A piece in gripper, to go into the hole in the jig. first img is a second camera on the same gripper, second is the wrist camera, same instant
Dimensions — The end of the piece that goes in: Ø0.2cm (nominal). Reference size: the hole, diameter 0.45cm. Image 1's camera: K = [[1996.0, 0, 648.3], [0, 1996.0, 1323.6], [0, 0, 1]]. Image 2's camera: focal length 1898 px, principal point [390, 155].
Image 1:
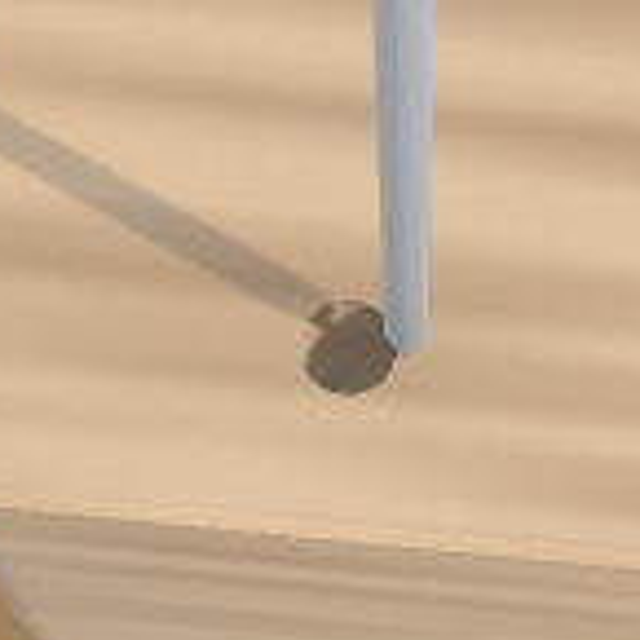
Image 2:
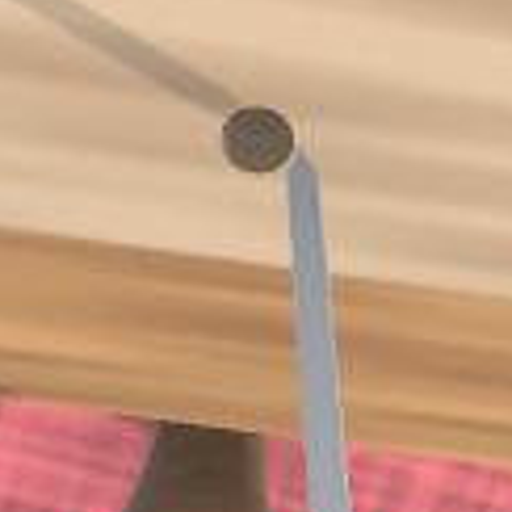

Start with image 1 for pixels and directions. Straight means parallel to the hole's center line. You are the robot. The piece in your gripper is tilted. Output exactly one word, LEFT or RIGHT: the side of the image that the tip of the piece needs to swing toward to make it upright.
RIGHT
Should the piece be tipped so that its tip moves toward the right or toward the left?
Its tip should move toward the right.
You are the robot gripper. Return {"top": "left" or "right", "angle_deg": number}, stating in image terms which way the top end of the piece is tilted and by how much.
{"top": "right", "angle_deg": 4}
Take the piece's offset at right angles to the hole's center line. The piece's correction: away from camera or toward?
Away from the camera.
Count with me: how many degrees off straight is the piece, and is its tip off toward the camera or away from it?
9 degrees, away from the camera.
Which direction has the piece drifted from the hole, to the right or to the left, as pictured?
It has drifted to the right.
